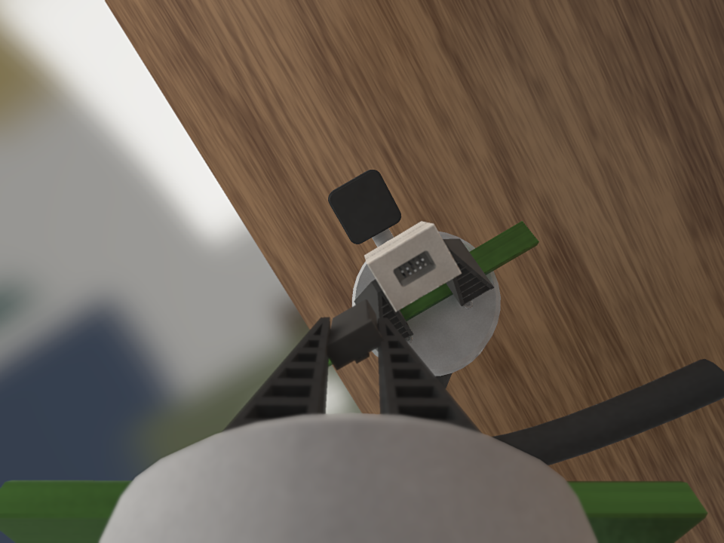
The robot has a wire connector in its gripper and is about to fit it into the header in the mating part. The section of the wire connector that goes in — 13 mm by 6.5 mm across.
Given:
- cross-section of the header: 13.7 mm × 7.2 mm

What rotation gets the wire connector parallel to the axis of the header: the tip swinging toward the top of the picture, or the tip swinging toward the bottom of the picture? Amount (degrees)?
1° down
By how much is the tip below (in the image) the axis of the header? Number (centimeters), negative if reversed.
1.41
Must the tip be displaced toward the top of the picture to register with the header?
yes
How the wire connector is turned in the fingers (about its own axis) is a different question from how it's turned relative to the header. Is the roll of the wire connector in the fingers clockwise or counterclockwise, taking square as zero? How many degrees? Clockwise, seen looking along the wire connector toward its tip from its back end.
31° counterclockwise
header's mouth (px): x=414, y=268
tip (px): x=354, y=316
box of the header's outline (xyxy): [392, 249, 437, 287]
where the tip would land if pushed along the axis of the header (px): x=353, y=309
